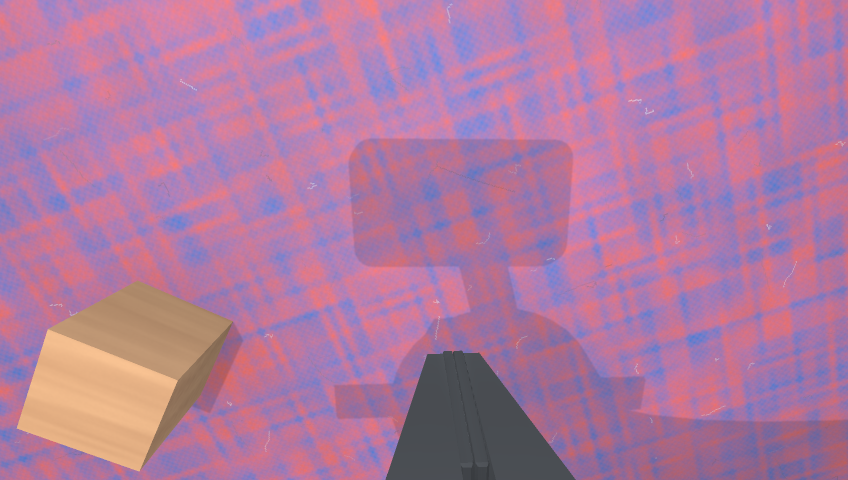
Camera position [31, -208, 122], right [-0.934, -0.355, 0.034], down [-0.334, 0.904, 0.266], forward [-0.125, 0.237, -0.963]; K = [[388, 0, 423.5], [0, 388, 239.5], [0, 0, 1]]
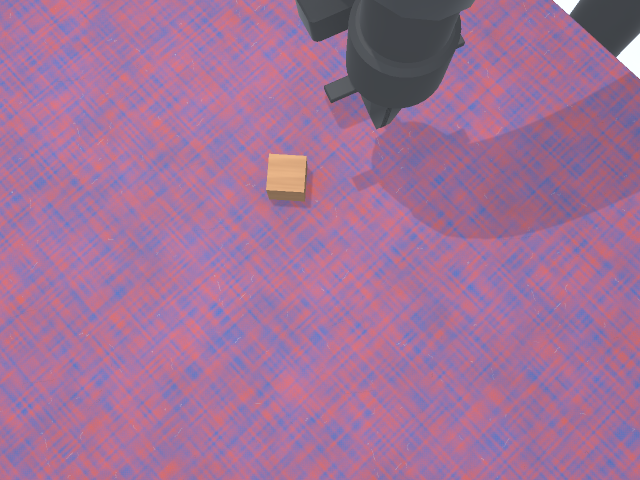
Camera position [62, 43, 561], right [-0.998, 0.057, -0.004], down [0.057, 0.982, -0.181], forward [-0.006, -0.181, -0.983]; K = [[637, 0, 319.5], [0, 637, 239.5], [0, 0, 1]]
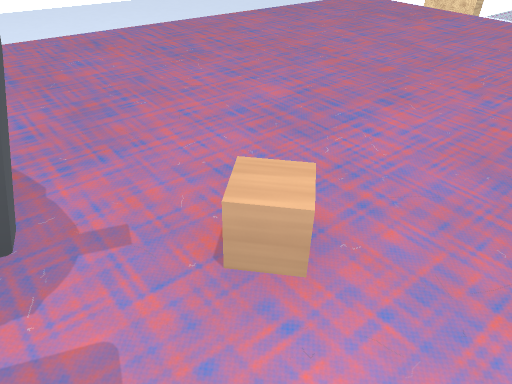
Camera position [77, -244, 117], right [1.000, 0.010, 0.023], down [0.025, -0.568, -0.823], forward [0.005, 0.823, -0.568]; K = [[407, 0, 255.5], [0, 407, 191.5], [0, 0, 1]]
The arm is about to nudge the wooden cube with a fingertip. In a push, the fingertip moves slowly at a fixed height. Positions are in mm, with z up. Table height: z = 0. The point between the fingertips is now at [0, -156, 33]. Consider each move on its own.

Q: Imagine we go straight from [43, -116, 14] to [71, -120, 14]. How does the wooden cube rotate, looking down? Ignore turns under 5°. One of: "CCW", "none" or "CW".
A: CCW

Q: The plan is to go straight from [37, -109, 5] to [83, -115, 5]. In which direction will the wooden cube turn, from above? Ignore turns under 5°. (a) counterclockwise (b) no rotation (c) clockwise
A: b

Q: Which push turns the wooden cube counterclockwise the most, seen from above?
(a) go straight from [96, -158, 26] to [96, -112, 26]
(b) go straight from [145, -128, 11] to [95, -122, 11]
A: (a)

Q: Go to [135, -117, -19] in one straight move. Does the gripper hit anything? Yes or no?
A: Yes

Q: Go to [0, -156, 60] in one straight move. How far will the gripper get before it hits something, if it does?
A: All the way
